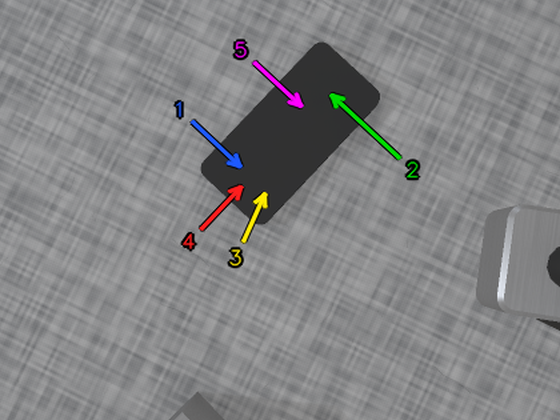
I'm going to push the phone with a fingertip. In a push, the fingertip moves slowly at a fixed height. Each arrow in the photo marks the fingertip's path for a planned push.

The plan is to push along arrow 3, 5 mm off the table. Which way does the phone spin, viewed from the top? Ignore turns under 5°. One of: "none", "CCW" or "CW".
none

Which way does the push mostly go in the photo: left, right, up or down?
up
